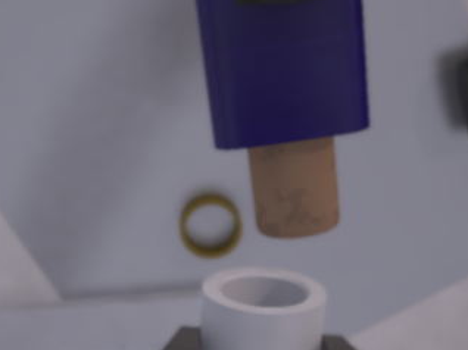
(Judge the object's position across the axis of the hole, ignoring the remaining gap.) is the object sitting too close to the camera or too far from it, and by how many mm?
too close to the camera, 4 mm
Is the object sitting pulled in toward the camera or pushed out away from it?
Pulled in toward the camera, 4 mm.
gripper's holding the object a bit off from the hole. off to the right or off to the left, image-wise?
to the right
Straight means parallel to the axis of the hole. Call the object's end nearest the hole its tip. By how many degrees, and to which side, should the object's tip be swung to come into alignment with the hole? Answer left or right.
10 degrees, left
